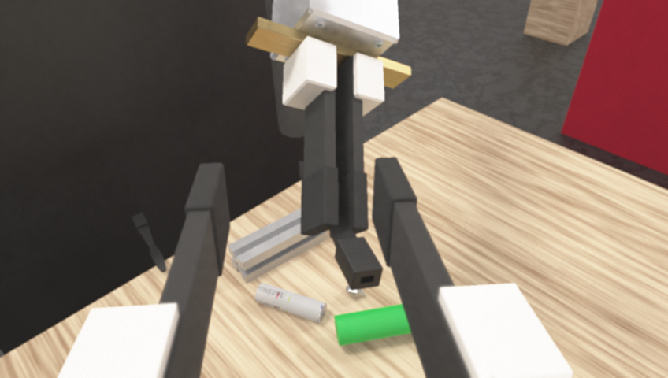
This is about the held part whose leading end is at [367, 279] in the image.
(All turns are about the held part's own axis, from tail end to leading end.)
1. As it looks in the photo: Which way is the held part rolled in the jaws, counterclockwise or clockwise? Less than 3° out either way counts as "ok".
Counterclockwise
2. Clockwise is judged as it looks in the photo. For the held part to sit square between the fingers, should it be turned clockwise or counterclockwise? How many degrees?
Clockwise, 15.1°
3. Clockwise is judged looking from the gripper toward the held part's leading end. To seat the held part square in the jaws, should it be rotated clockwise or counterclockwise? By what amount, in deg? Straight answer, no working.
Counterclockwise, 15.1°
